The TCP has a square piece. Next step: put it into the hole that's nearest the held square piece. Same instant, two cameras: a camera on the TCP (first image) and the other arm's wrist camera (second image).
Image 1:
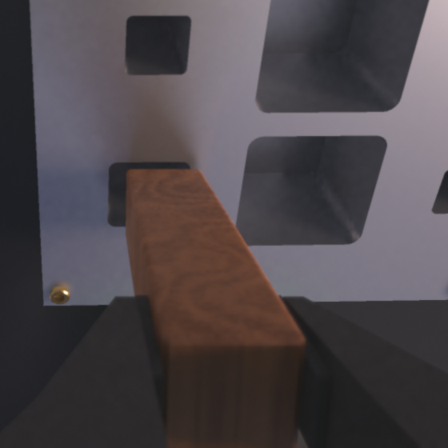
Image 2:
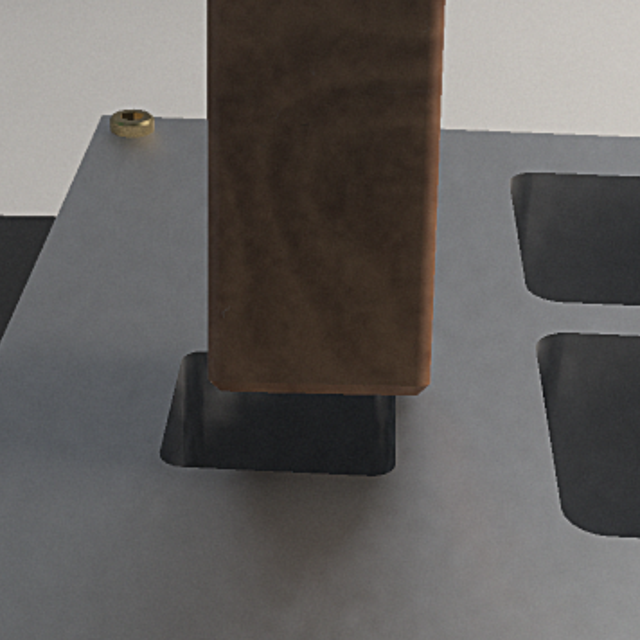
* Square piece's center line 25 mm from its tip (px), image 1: (173, 234)
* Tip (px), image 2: (321, 374)

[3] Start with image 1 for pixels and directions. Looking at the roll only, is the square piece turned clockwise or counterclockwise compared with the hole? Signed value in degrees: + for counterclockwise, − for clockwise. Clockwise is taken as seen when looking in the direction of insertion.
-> 0
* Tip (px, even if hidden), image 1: (162, 203)
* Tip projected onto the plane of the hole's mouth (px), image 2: (320, 410)

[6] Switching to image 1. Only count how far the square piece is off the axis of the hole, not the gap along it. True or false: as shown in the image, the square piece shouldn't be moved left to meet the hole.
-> False

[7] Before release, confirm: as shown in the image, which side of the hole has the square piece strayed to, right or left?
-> Right
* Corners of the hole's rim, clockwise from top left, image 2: (183, 350), (395, 359), (395, 477), (156, 465)
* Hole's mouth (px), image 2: (283, 409)
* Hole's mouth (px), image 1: (147, 195)
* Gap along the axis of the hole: 4.5 mm
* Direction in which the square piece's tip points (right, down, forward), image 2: [-0.01, 0.96, 0.28]
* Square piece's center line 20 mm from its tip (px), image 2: (325, 180)
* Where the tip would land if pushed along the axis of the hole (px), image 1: (161, 194)
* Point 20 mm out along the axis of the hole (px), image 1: (155, 238)

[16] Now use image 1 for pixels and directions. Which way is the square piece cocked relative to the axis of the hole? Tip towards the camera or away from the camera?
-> Away

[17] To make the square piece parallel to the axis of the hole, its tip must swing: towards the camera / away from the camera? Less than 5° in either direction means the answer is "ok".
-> Towards
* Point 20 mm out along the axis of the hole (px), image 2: (286, 237)
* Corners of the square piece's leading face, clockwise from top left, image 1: (130, 171), (197, 171), (194, 234), (129, 234)

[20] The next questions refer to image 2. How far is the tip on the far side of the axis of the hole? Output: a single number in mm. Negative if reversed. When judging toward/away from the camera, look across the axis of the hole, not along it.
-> 0.0
